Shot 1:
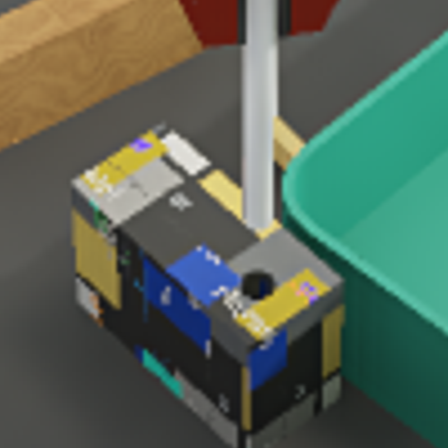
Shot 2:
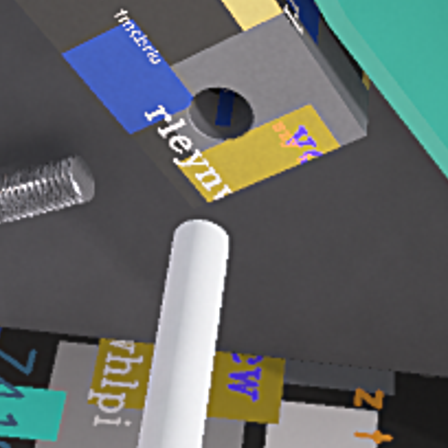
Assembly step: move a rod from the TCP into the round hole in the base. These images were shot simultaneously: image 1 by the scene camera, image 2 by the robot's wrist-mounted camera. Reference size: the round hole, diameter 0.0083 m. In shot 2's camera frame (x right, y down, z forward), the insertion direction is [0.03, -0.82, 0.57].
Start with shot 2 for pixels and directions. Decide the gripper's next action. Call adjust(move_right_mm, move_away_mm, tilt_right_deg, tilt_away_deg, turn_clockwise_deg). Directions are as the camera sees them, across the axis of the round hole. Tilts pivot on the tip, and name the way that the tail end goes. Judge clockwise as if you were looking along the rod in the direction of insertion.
adjust(-0.1, -0.3, 0, 0, 0)
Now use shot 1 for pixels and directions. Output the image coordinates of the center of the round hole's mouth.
(257, 284)
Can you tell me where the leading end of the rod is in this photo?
(258, 218)
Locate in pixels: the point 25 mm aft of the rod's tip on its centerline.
(258, 141)
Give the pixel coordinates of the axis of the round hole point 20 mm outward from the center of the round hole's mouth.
(257, 226)
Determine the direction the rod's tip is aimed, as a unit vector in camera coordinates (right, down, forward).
[0.01, 0.74, 0.68]
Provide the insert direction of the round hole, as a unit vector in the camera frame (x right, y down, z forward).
[0.01, 0.74, 0.67]
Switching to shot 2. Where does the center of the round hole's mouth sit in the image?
(220, 115)
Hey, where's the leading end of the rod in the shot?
(201, 240)
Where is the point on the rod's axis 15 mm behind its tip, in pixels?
(187, 333)
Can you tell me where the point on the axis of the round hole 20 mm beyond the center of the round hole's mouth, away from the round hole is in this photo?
(203, 221)
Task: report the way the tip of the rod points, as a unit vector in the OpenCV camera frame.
[0.02, -0.82, 0.57]
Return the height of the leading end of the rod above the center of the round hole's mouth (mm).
22.9 mm
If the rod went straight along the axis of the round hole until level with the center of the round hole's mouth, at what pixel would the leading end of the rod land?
(221, 117)
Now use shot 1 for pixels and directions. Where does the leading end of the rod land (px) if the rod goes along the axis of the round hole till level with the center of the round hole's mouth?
(257, 285)
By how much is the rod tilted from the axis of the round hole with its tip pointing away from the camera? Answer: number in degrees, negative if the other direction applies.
0.1
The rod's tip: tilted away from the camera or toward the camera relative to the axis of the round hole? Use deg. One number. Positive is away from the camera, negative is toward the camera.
0.1
